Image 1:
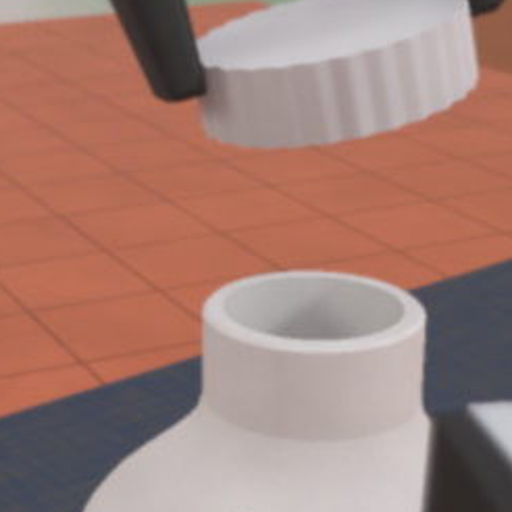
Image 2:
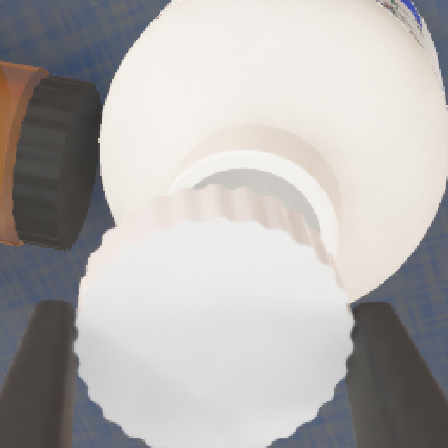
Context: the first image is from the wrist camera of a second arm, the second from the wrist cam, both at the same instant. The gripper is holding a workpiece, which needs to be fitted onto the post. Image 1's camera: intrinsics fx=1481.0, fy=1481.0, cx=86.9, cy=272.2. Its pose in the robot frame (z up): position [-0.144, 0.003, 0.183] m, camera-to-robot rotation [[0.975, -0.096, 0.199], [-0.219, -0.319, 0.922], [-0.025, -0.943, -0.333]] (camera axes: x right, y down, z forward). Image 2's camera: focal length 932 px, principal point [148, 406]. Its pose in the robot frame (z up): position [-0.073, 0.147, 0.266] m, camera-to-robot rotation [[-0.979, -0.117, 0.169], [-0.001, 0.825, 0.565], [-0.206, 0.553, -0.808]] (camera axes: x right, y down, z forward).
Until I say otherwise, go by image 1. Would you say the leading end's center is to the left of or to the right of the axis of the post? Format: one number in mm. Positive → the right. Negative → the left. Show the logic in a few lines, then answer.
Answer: Leading end at [338, 99], post at [313, 306]
Gap along the axis ≈ 36.7 mm
Pushed straight on, it lands at [331, 313]
Its miss has a component of 18.3 px to the right
Scale that way ≈ 5.98 px/mm
Offset = 18.3 / 5.98 = 3.1 mm
=> 3.1
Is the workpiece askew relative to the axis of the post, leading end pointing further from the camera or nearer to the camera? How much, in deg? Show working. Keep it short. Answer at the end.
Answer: If it were straight, the workpiece would be seen about 77° from end-on
It's seen about 74° from end-on
Its tail end leans 77 - 74 = 3° nearer to the camera, so its leading end points further from the camera
=> 3 degrees further
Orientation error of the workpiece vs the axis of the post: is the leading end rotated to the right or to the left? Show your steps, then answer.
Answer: Leading end at [338, 99]
10 mm back along its center line: [327, 39]
If it were straight, that would be at [340, 37]
The difference has a component of 12.7 px to the left
At about 6.43 px/mm, that's 12.7 / 6.43 = 2.0 mm
Its tail end leans asin(2.0 / 10) = 12° that way, so its leading end points to the right
=> Right
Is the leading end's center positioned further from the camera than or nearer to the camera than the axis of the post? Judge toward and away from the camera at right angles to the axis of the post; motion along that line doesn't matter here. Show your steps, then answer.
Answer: Image 1: leading end at [338, 99], post at [313, 306]
Image 2: leading end at [209, 308], post at [244, 242]
Let g be the gap along the axis, d the offset away from image 1's camera, and s the offset to the right in image 1
s ≈ 3.1 mm
In image 1 it looks 33.2 mm out along the axis: 0.94 g + 0.35 d = 33.2
In image 2 it looks 12.2 mm out along the axis: 0.42 g + 0.89 d - 0.15 s = 12.2
Solving: g = 36.4 mm, d = -3.0 mm
=> Nearer
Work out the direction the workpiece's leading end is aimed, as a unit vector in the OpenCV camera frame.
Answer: [0.23, 0.91, 0.35]
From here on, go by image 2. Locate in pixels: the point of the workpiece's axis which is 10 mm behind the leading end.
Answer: [212, 339]
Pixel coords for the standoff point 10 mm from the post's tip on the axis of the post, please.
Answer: [238, 263]
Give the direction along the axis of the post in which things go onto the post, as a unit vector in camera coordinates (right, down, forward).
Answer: [0.21, -0.55, 0.81]
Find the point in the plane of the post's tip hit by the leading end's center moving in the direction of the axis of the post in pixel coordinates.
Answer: [237, 222]
